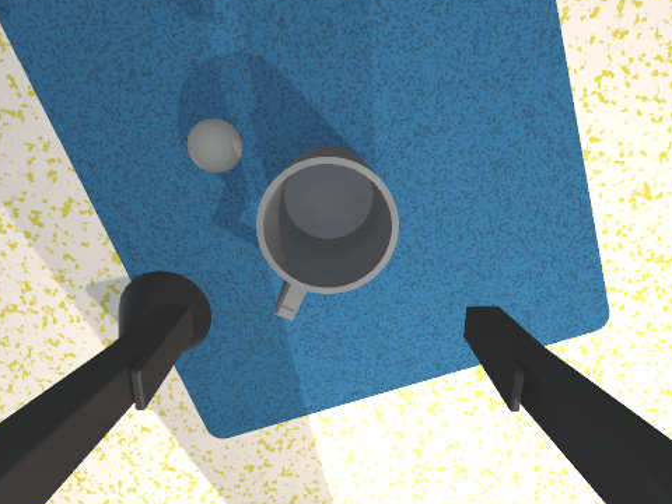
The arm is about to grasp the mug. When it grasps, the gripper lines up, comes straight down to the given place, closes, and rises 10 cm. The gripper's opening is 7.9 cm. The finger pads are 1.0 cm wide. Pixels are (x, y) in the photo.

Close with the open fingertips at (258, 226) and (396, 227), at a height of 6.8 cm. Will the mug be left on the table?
No
